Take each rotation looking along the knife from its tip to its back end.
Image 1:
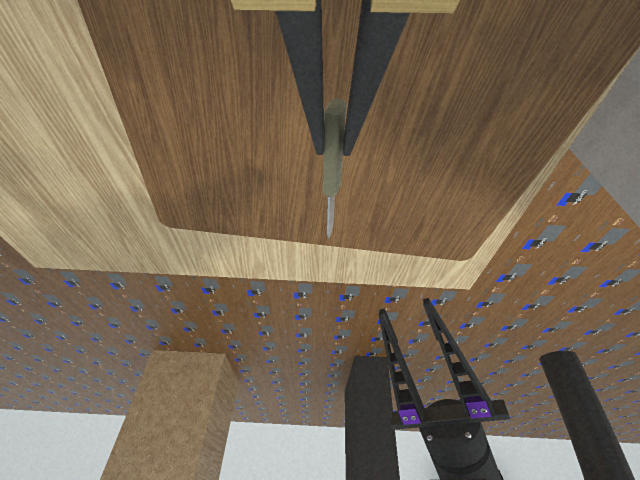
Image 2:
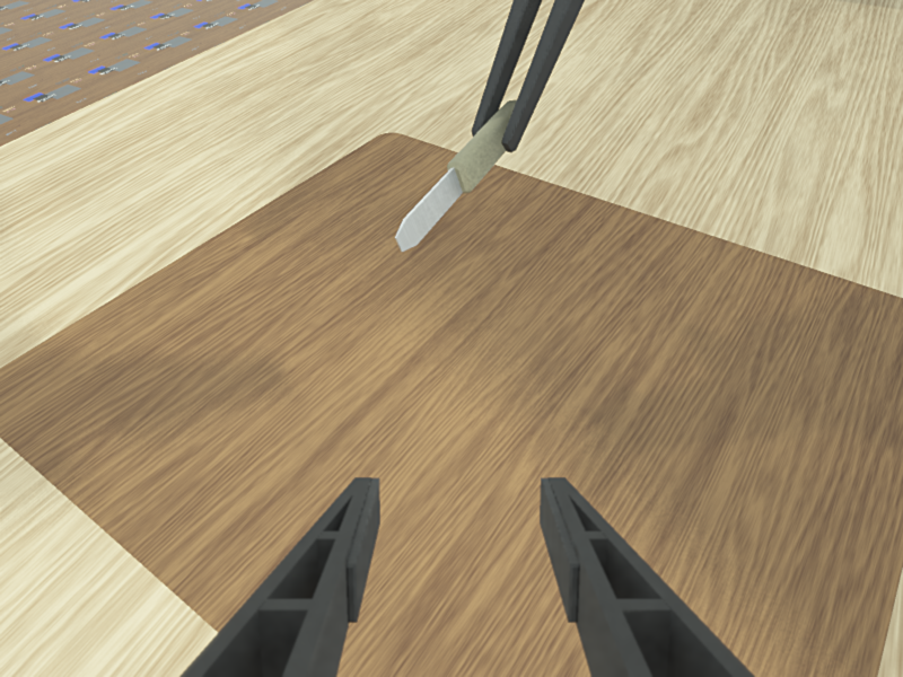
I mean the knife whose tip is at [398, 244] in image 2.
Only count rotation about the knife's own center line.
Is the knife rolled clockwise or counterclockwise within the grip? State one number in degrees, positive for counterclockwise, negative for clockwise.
17.2
